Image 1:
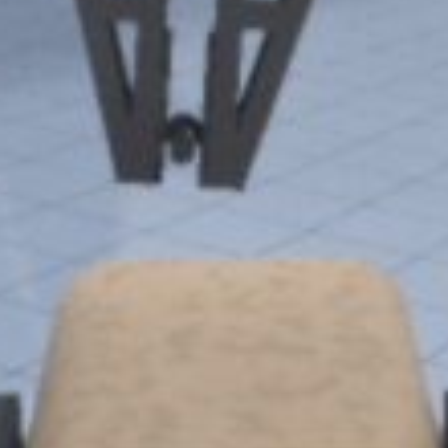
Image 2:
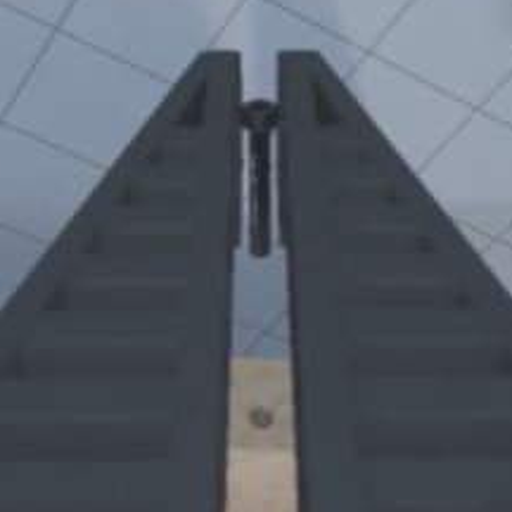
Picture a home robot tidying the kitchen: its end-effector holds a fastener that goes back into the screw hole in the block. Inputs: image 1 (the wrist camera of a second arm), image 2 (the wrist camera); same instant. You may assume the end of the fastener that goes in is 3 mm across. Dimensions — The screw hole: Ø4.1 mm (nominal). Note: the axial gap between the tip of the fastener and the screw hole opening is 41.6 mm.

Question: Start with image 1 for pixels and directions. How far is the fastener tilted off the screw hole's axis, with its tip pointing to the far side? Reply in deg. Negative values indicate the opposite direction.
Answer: -12
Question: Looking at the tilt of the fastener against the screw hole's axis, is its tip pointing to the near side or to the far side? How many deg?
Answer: 12° to the near side
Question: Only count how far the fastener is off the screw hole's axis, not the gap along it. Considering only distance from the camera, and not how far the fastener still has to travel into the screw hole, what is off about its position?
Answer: It is too close to the camera
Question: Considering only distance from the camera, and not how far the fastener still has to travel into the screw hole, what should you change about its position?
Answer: Move it farther from the camera
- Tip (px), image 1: [181, 152]
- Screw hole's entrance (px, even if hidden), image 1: [170, 317]
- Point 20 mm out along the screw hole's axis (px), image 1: [176, 234]
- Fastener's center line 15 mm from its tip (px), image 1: [183, 137]
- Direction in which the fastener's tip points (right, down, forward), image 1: [0.00, 0.23, -0.97]
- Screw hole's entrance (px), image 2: [261, 417]
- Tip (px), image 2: [260, 252]
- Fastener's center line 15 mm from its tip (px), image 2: [259, 157]
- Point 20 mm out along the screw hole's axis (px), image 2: [261, 342]
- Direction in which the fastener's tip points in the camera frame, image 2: [0.00, 0.91, 0.41]
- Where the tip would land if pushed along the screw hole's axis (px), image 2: [261, 424]
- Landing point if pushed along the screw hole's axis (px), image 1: [170, 304]
